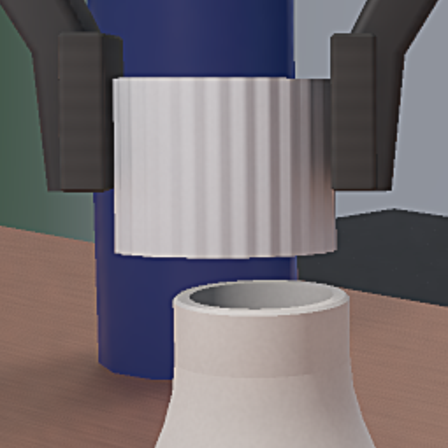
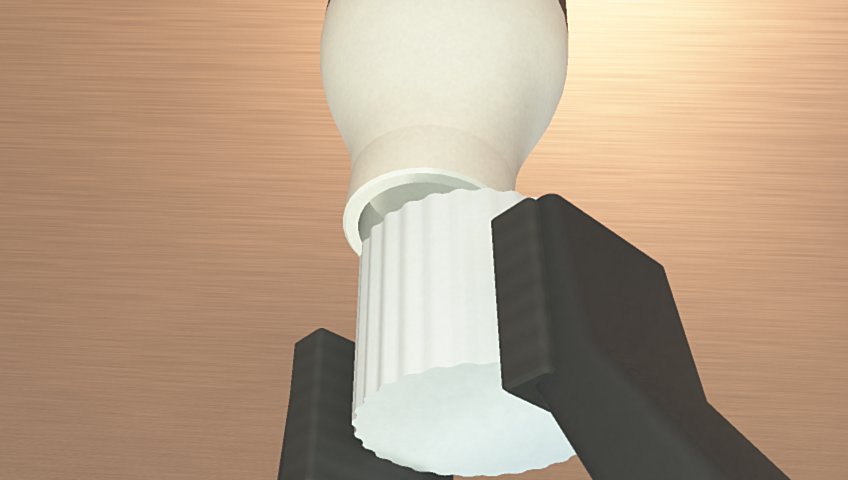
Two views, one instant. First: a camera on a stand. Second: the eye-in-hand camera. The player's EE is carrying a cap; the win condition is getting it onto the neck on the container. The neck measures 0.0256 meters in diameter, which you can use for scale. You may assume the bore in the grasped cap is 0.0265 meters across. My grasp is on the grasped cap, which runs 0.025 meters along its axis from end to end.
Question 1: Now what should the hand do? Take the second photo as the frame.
Tilt the cap's back end 4 degrees left and 4 degrees towards the camera, pivoting on its leading end. Move the cap 6.8 mm left and 1.0 mm away from the camera. Then guide it straight on.
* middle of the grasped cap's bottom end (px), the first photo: (226, 250)
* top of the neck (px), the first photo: (261, 295)
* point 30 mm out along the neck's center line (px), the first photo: (257, 92)
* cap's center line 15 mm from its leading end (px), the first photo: (225, 149)
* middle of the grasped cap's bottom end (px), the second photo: (473, 261)
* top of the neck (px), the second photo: (428, 232)
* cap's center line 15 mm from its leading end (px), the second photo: (477, 353)
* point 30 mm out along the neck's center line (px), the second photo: (412, 408)
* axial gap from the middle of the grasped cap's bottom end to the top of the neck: 6.0 mm
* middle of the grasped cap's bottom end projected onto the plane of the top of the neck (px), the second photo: (474, 231)
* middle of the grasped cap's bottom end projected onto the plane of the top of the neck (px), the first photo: (226, 290)

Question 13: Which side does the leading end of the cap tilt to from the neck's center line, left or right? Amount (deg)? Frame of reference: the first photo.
1 degree left
